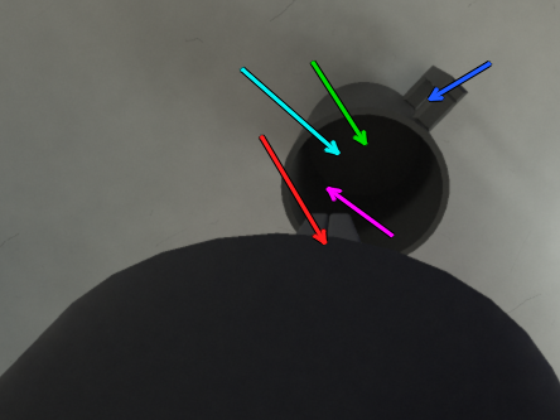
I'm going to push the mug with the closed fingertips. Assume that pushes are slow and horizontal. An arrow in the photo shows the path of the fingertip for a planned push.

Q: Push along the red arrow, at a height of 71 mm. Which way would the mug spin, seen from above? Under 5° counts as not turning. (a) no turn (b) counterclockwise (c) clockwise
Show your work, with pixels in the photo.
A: The push goes from (261, 137) to (324, 242).
In the photo, it goes mostly down.
The center of mass is at (371, 152). Projected to the push's height, it's at (372, 166).
The push's line passes left of the center of mass.
Pushing down, left of the center of mass, turns it counterclockwise.
Answer: b
